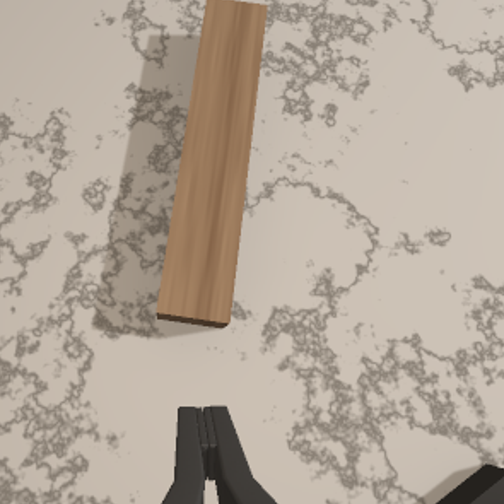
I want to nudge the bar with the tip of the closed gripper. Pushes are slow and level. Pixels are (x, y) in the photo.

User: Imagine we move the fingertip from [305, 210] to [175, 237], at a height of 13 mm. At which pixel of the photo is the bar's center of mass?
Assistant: [214, 156]

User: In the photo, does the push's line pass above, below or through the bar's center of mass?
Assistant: Below it

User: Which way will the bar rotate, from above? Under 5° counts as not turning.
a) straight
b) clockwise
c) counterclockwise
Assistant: b
